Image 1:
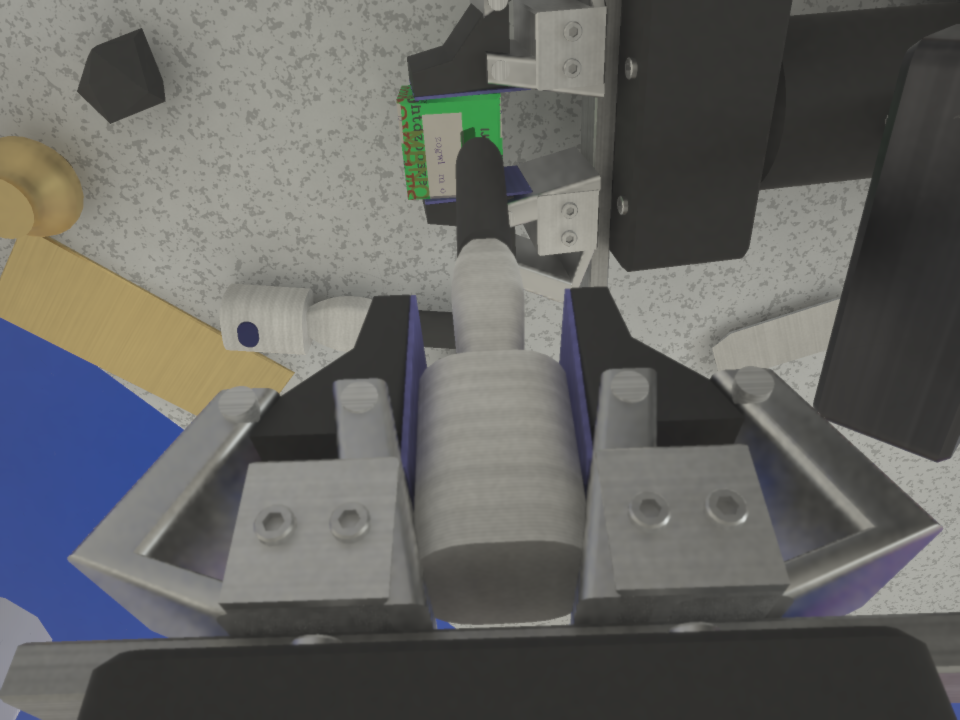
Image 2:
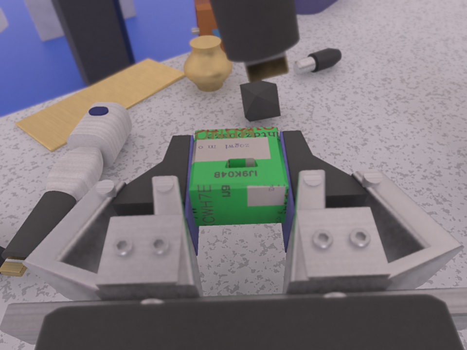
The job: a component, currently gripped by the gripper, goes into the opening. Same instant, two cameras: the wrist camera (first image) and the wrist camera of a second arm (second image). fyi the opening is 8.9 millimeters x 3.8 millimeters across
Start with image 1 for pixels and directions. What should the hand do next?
Swing the component's back end 13° to the near side, pivoting on its leading end. Move the component 2.4 mm left and 6.4 mm to the far side. Then slide it straight in.
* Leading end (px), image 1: [478, 153]
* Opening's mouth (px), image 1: [468, 145]
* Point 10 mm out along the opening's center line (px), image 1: [468, 158]
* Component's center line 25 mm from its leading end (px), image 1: [482, 223]
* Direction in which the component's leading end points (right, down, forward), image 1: [-0.03, -0.73, 0.68]
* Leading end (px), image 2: [268, 74]
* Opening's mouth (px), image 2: [241, 162]
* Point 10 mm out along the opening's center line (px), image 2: [240, 133]
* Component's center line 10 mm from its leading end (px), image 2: [258, 27]
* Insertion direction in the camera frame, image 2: [0.04, 0.72, 0.69]
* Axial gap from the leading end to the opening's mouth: 27.2 mm
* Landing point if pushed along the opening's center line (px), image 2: [265, 169]
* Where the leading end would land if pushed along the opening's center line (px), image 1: [478, 119]
